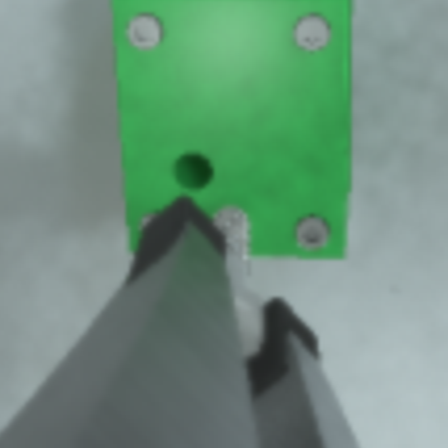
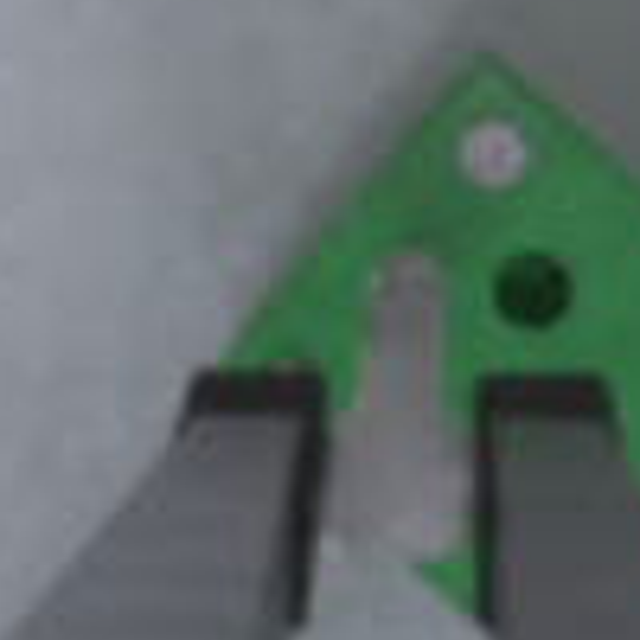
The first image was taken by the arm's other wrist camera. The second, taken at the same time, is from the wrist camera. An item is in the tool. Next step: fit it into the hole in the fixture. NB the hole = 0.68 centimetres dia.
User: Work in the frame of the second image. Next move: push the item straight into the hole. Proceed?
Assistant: No. Tilt the item's rear end 9 degrees toward the top of the picture, pivoting on its leading end. Move the item 10.4 mm to the right and 0.7 mm toward the bottom of the picture. Then guide it straight in.
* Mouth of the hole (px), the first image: (193, 171)
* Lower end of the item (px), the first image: (230, 223)
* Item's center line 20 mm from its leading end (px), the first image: (228, 266)
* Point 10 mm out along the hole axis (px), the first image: (182, 195)
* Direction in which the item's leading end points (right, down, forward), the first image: [-0.01, -0.30, 0.95]
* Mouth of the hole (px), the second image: (533, 290)
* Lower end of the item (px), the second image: (406, 285)
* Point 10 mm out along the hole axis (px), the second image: (537, 311)
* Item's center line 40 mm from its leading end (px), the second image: (396, 479)
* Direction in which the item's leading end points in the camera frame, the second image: [-0.01, -0.30, 0.95]
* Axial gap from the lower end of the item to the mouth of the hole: 1.6 mm
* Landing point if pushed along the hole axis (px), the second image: (407, 282)
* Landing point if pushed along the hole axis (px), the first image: (232, 219)
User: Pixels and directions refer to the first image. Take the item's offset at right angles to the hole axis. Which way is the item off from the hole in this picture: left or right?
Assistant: right
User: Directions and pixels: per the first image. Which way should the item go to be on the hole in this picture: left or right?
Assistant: left
